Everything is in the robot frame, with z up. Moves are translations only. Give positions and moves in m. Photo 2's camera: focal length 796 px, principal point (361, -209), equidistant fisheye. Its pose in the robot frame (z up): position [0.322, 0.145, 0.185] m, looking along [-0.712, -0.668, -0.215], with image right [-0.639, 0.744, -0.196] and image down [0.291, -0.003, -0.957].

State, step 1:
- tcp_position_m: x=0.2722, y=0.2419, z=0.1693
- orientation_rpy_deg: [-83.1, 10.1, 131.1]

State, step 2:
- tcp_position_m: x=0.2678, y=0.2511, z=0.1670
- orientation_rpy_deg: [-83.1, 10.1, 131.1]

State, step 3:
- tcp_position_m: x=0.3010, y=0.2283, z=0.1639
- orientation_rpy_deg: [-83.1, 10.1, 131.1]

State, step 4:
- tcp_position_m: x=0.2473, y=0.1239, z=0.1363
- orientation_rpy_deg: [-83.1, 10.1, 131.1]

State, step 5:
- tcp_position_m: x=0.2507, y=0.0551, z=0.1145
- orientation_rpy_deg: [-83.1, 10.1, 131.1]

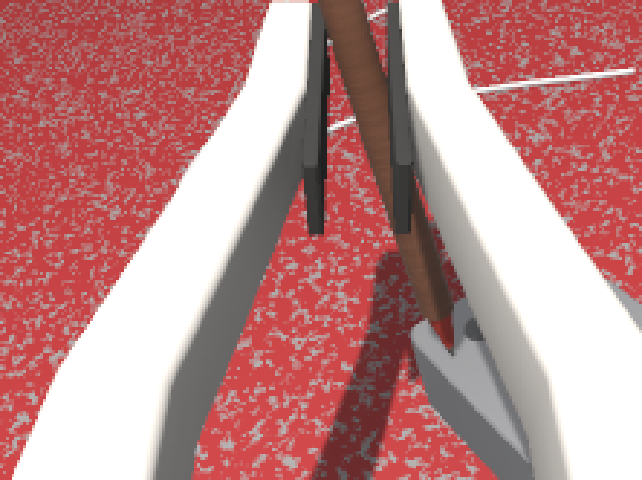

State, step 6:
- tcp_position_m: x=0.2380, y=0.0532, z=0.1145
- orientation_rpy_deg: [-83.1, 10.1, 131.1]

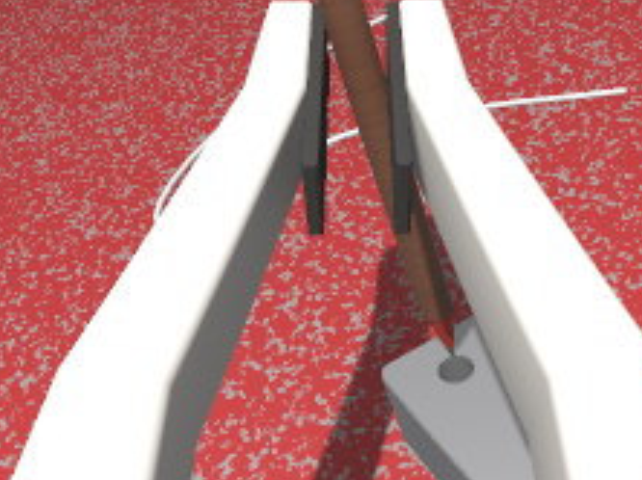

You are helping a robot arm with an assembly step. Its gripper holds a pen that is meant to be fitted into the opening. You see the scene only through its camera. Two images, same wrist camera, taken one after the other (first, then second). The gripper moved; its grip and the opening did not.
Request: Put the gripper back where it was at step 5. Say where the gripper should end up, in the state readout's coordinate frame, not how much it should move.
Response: x=0.2507, y=0.0551, z=0.1145
